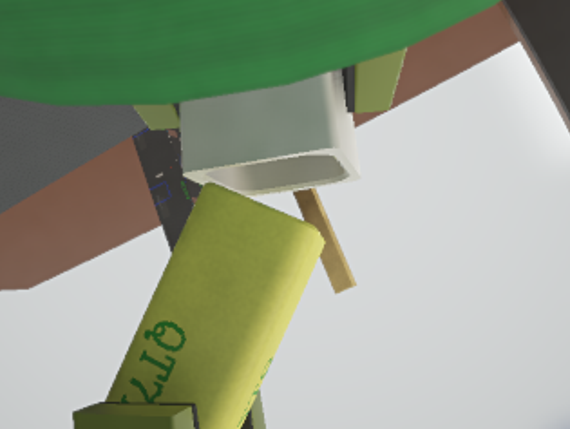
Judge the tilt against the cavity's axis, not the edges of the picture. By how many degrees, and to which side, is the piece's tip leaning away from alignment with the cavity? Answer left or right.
30 degrees, right
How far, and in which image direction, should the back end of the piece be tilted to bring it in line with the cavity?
30° to the right
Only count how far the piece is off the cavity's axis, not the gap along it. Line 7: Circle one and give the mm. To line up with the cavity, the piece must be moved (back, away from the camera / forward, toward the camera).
Back, away from the camera, 5 mm
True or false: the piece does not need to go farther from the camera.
False
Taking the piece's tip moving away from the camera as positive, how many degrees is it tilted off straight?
-4°
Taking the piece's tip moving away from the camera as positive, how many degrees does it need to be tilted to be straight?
4°
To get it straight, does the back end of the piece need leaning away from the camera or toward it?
Toward the camera
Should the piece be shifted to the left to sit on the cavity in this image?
No
